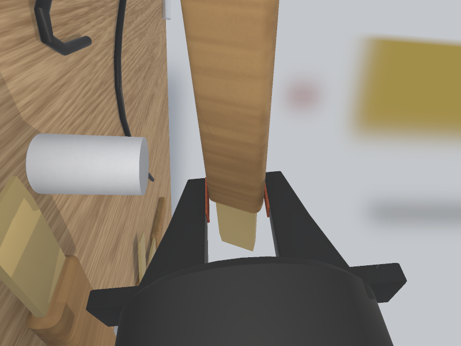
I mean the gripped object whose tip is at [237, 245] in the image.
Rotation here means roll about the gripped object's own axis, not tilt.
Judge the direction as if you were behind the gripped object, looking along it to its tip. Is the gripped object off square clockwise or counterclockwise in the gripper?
Clockwise
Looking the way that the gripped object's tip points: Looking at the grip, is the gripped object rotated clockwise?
Yes
